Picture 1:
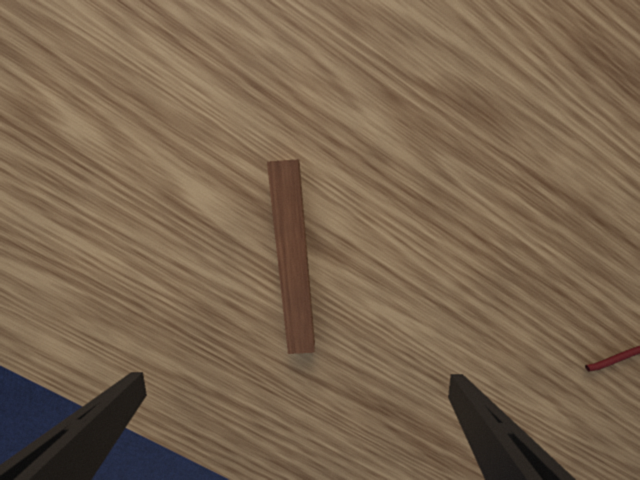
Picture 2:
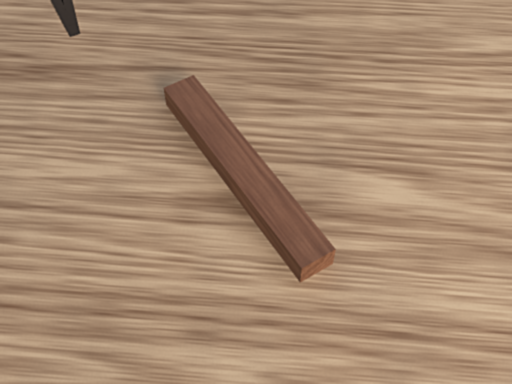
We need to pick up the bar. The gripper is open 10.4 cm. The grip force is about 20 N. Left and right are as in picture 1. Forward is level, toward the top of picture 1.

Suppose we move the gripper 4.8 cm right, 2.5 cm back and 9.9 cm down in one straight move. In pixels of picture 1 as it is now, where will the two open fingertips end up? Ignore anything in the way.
[304, 313] and [460, 314]

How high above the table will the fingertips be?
2.9 cm

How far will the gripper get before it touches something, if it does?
All the way
